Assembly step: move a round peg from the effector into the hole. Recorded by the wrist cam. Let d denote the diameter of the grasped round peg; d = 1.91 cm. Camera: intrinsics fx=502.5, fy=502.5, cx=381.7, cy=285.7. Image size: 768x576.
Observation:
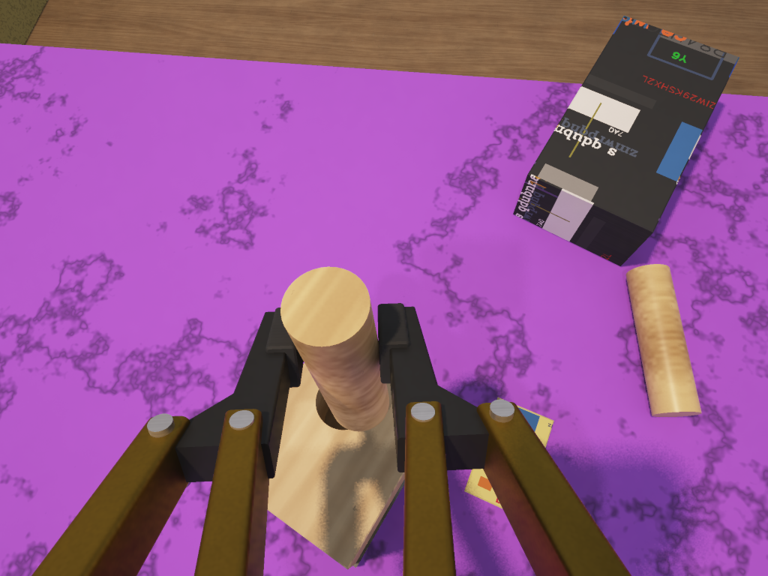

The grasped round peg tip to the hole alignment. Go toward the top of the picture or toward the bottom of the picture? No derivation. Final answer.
Up

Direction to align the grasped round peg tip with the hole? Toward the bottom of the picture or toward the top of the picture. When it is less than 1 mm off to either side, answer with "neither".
Up

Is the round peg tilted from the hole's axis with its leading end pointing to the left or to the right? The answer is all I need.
Right

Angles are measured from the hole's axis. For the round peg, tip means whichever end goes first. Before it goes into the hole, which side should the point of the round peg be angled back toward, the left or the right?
It should be angled back toward the left.

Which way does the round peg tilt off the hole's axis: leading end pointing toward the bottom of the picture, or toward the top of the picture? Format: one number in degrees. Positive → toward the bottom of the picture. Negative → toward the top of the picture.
2.8

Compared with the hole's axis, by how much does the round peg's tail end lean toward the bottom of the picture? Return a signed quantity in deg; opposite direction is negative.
-2.8

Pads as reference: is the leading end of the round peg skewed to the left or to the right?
Right
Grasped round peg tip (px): (360, 402)
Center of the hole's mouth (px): (344, 400)
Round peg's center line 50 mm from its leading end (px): (337, 338)
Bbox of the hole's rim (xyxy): [315, 373, 372, 429]
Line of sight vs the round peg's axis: 18.5°
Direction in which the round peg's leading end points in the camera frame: [0.07, 0.50, 0.86]
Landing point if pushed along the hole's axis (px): (361, 410)
